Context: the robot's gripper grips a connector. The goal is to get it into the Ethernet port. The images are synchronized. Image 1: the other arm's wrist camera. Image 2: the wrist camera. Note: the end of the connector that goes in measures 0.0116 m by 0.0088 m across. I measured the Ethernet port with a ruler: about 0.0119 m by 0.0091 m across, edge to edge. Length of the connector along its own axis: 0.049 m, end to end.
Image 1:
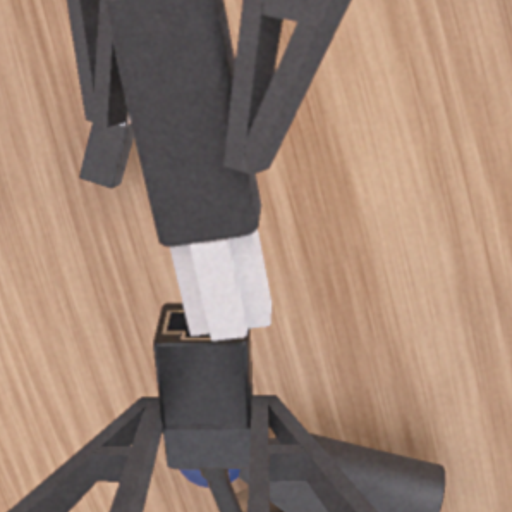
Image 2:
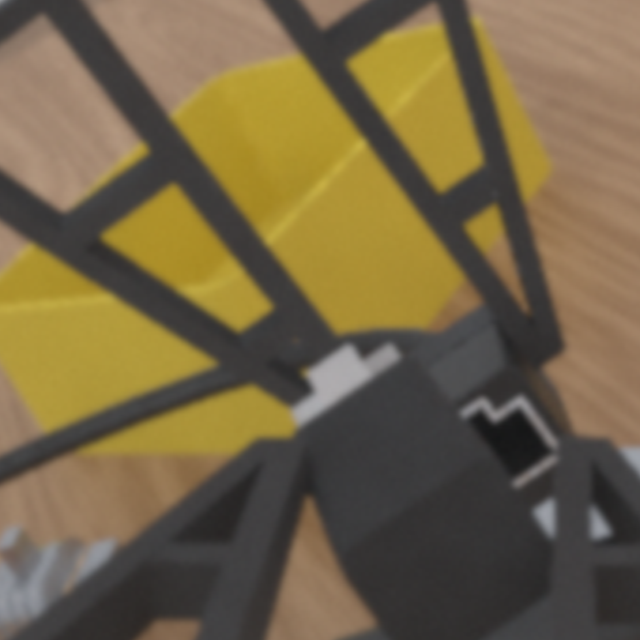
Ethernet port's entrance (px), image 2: (491,460)
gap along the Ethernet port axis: 9 mm
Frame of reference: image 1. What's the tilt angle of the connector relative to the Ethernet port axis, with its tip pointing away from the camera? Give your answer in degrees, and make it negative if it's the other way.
-1
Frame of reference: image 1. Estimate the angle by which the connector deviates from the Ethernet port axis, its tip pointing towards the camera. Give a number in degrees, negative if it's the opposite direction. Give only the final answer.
+1
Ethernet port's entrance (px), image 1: (202,321)
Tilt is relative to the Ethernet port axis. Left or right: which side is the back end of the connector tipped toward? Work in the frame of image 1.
Left
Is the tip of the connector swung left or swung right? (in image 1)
It's swung right.
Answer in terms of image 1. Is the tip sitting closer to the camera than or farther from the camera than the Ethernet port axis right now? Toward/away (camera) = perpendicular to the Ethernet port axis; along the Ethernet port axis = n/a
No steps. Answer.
closer
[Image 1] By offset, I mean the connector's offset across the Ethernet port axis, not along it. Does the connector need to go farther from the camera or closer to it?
Farther from the camera, by 16 mm.
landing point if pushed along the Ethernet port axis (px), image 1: (235,370)
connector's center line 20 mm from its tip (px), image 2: (391,459)
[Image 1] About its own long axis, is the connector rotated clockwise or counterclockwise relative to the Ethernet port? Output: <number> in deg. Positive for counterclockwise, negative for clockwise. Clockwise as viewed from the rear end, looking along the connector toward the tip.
-2
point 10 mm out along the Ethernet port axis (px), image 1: (199,267)
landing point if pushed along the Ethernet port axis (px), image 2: (357,376)
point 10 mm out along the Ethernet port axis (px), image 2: (501,495)
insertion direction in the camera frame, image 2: [-0.15, -0.18, 0.97]
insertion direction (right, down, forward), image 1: [0.02, 0.92, 0.40]
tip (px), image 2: (359,403)
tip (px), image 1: (232,320)
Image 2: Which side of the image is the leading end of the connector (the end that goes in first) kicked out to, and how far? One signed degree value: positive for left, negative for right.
8°
